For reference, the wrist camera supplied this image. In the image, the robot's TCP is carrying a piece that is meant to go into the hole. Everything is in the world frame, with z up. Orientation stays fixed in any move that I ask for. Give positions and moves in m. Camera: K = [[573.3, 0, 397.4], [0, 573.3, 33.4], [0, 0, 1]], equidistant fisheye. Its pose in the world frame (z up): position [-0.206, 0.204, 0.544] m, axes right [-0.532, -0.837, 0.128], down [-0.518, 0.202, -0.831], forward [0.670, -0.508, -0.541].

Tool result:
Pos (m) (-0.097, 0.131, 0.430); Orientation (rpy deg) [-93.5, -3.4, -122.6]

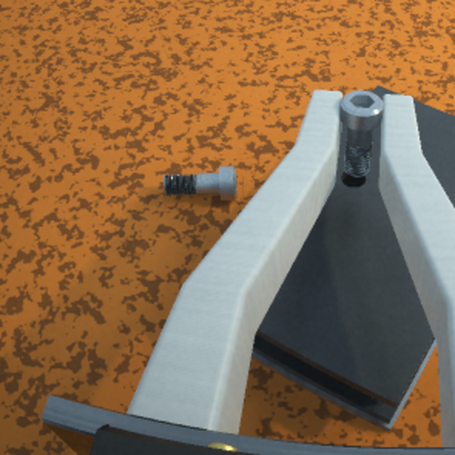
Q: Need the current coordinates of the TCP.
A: (-0.097, 0.131, 0.430)

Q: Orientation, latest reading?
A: [-93.5, -3.4, -122.6]
